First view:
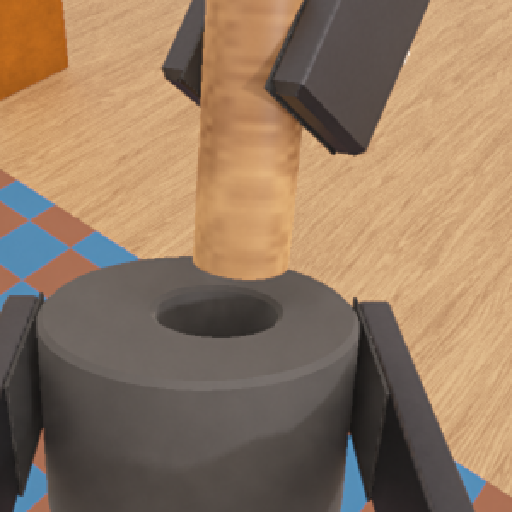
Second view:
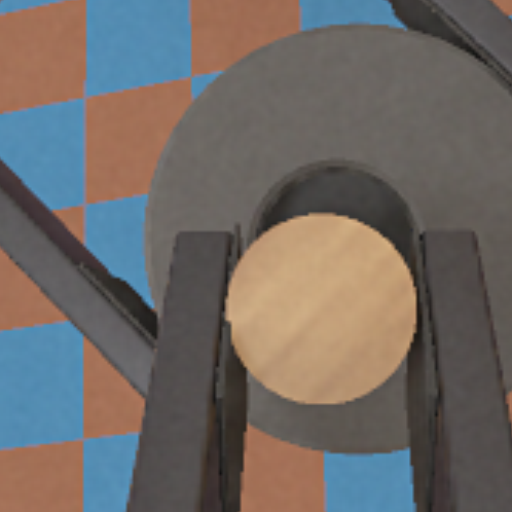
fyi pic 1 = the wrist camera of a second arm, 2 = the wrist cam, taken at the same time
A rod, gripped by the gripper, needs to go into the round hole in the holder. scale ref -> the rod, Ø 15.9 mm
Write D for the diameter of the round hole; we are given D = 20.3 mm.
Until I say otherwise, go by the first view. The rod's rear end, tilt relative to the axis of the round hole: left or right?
Right
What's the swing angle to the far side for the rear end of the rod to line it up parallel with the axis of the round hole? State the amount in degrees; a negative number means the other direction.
1.1
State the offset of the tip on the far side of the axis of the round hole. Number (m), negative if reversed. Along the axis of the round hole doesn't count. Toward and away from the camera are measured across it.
0.004
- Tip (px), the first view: [240, 261]
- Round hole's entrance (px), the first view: [216, 308]
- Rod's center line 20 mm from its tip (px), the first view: [249, 141]
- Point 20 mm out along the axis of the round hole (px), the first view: [219, 189]
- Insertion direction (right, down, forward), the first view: [-0.02, 0.94, 0.35]
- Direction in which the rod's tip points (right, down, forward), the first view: [-0.05, 0.93, 0.37]
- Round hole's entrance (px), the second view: [337, 249]
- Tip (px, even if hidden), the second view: [337, 295]
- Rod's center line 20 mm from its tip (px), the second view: [331, 300]
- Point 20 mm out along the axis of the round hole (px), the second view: [339, 246]
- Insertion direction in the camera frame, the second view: [-0.03, 0.03, 1.00]
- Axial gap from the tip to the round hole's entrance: 0.007 m
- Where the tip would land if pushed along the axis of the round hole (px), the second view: [337, 294]
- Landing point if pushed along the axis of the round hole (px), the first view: [239, 300]
